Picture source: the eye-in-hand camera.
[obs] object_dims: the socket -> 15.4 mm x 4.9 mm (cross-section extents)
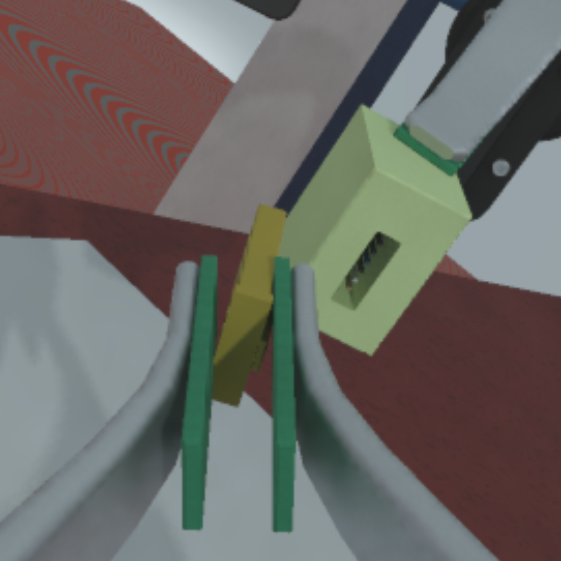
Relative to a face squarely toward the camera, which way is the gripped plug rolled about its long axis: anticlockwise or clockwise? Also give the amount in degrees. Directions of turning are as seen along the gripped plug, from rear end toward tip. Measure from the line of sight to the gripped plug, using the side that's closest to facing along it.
4 deg clockwise

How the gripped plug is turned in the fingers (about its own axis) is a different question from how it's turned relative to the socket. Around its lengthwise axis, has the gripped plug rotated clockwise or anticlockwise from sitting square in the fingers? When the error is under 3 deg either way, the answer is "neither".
Clockwise

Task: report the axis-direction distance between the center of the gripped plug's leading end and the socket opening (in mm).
10.9

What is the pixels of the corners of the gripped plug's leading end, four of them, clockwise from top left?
(259, 202), (287, 210), (261, 293), (233, 285)

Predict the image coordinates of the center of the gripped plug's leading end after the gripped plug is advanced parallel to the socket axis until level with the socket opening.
(260, 214)

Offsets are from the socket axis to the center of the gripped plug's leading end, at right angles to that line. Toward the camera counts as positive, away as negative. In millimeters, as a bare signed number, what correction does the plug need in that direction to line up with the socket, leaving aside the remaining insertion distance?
-12.5

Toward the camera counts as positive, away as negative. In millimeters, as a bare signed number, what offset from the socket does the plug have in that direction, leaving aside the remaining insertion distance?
12.5

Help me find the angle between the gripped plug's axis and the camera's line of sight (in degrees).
27

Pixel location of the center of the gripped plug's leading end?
(260, 248)

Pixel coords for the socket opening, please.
(365, 271)

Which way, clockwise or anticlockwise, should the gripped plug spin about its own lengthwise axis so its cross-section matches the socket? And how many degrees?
14 deg clockwise

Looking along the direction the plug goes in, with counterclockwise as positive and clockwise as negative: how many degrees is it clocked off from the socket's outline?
14°

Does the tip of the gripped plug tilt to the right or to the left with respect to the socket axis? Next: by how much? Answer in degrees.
5 deg right

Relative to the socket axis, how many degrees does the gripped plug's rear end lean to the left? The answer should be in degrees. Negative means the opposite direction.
5

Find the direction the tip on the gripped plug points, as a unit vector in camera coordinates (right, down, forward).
[0.11, -0.30, 0.95]

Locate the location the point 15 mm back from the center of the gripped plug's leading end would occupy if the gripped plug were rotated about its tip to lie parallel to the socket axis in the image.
(260, 302)

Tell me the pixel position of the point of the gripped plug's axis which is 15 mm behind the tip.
(249, 295)

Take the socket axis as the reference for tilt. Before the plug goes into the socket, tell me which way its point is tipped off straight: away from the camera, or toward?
Away

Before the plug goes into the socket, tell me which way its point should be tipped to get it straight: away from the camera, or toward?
Toward

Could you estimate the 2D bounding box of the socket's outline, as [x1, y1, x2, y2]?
[329, 230, 402, 311]

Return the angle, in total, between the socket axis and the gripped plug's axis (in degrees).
7
